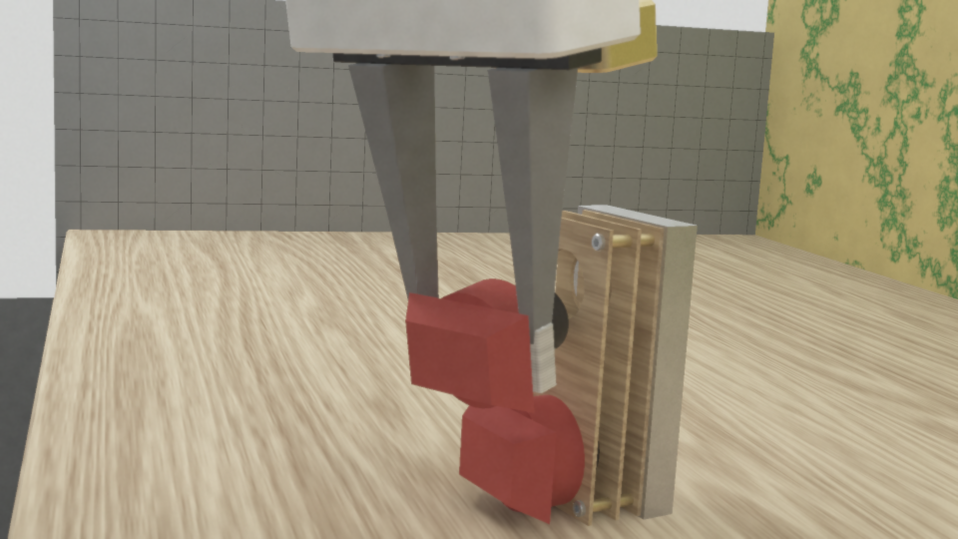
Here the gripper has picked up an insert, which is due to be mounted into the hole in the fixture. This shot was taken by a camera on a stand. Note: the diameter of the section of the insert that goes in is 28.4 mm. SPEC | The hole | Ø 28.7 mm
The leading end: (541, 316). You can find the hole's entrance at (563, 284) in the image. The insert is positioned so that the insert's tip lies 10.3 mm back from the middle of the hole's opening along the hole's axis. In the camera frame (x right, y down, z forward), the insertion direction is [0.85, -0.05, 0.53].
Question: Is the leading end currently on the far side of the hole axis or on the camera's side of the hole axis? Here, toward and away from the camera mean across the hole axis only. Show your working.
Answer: Leading end at (541, 316), hole at (563, 284)
Gap along the axis ≈ 10.3 mm
Pushed straight in, it lands at (562, 314)
Its miss has a component of 3.2 px away from the camera
Scale that way ≈ 1.42 px/mm
Offset = 3.2 / 1.42 = 2.3 mm
=> far side
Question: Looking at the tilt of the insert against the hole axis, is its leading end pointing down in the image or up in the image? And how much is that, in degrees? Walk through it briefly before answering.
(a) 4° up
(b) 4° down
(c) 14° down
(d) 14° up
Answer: Leading end at (541, 316)
50 mm back along its center line: (461, 355)
If it were straight, that would be at (433, 325)
The difference has a component of 31.1 px down in the image
At about 2.65 px/mm, that's 31.1 / 2.65 = 11.7 mm
Its back end leans asin(11.7 / 50) = 14° that way, so its leading end points up in the image
=> d
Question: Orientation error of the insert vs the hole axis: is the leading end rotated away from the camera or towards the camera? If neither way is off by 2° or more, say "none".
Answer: away
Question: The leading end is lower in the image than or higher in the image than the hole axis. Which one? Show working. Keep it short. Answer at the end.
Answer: Leading end at (541, 316), hole at (563, 284)
Gap along the axis ≈ 10.3 mm
Pushed straight in, it lands at (562, 314)
Its miss has a component of 30.3 px down in the image
Scale that way ≈ 2.46 px/mm
Offset = 30.3 / 2.46 = 12.3 mm
=> lower
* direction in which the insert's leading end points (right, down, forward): [0.63, -0.26, 0.73]
